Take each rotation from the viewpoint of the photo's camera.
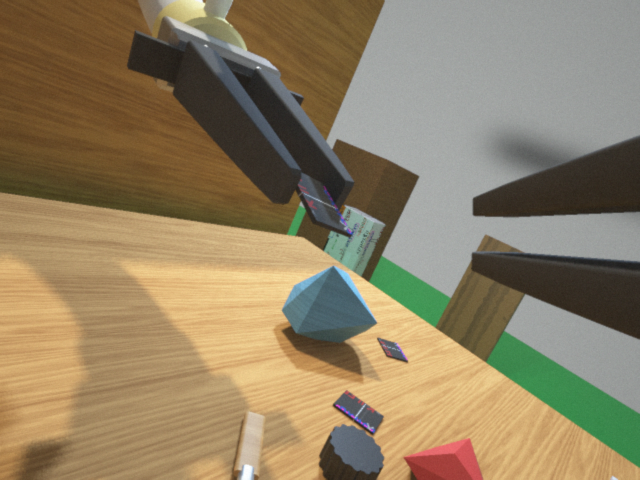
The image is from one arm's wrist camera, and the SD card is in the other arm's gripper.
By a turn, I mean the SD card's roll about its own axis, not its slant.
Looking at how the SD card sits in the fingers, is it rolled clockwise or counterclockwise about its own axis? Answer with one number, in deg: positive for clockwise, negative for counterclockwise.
+13
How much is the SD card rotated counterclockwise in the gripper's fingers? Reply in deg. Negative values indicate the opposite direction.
-13
